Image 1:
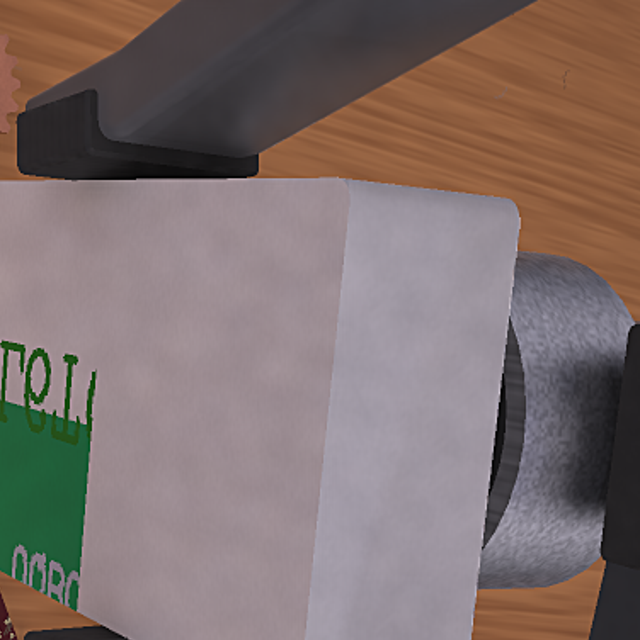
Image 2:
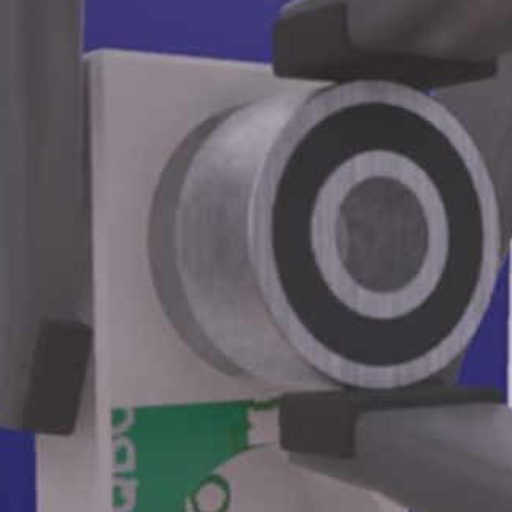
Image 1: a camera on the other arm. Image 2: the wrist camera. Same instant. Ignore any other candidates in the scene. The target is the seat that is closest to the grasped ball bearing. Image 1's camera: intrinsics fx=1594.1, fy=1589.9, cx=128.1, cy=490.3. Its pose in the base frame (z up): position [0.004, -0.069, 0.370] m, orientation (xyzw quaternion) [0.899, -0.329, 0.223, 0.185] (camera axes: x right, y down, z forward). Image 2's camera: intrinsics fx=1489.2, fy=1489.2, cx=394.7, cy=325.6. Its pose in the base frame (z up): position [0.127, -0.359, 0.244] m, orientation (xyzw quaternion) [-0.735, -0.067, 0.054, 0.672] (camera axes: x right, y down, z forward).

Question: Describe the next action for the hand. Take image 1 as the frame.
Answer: It's lined up and straight, so slide it straight in.
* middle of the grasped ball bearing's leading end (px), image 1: (405, 416)
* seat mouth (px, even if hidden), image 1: (350, 414)
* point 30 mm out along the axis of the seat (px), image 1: (558, 422)
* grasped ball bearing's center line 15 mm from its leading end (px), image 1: (509, 420)
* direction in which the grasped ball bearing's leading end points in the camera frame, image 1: [-0.88, -0.01, -0.47]
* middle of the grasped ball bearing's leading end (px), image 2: (303, 240)
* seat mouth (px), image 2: (274, 243)
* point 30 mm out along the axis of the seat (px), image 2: (406, 234)
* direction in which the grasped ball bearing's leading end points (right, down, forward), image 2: [-0.60, -0.01, 0.80]
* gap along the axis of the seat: 0.74 cm
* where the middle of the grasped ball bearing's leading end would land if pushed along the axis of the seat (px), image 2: (273, 242)
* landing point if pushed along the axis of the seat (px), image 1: (351, 415)
